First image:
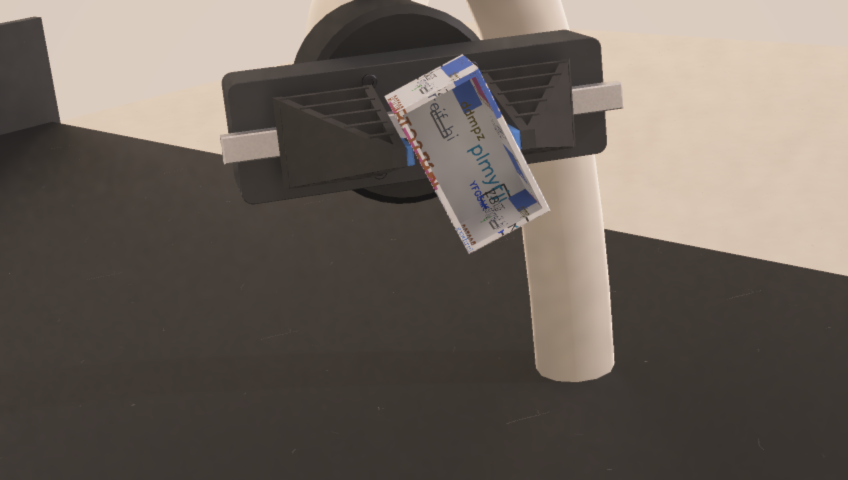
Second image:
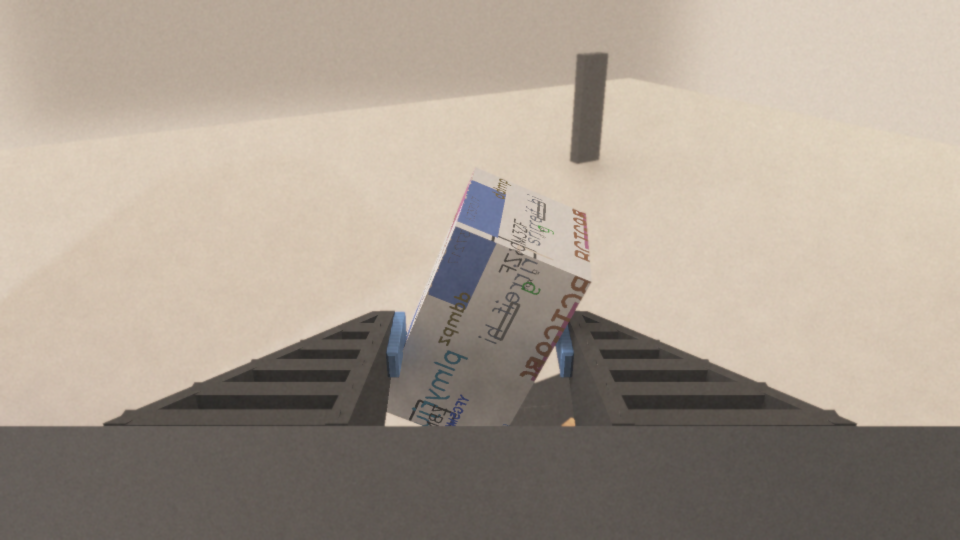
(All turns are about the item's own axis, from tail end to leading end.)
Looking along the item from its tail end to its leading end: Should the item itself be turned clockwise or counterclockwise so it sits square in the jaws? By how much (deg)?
22° counterclockwise
